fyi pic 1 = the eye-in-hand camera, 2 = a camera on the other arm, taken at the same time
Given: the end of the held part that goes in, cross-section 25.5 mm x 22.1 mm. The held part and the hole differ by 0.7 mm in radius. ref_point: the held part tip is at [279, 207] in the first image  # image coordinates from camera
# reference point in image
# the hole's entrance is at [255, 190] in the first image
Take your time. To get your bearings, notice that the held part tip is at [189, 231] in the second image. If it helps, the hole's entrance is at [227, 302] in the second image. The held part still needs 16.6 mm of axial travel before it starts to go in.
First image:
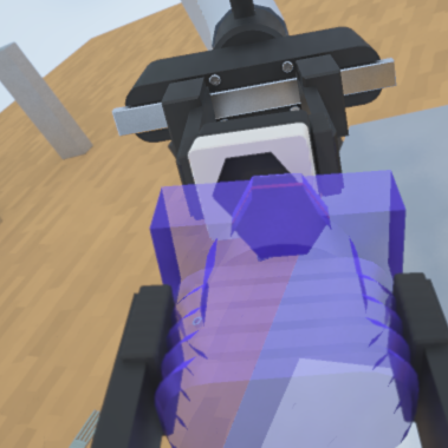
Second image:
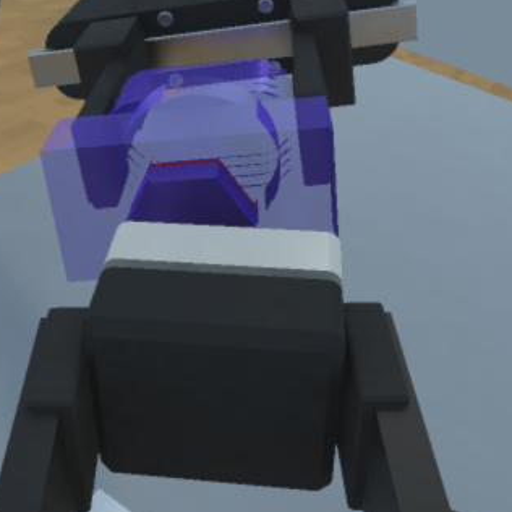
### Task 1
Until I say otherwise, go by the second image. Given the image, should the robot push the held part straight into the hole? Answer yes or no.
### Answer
No. Tilt the held part's back end 2.4 degrees right and 7.3 degrees closer to the camera, pivoting on its tip. Twist it 5.9 degrees counterclockwise, as seen from its back end. Move the held part 0.88 cm right. Then slide it straight in.
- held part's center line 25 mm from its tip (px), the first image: [282, 269]
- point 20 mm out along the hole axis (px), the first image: [248, 224]
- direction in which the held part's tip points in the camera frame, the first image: [-0.04, -0.51, 0.86]
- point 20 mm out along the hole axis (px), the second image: [237, 230]
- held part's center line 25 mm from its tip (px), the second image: [198, 173]
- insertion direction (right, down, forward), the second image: [-0.12, 0.51, -0.85]
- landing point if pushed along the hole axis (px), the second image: [175, 290]
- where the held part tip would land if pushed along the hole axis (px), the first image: [283, 181]
